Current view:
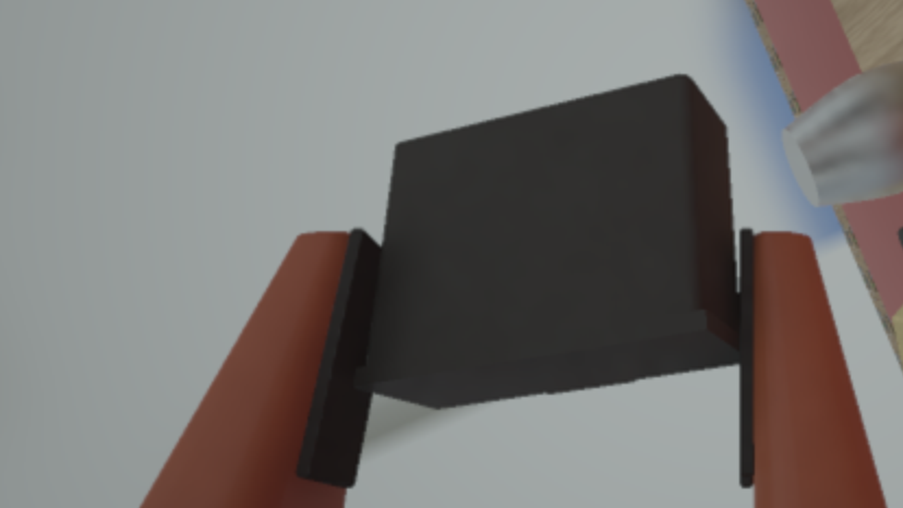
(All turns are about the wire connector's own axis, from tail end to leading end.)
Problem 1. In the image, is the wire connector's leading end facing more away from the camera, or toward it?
away

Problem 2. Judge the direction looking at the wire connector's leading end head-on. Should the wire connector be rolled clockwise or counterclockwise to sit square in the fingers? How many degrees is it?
18 deg counterclockwise

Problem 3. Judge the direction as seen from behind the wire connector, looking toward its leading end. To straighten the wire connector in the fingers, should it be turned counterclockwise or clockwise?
clockwise

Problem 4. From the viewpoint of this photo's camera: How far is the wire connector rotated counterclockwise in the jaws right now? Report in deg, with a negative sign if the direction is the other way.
+18
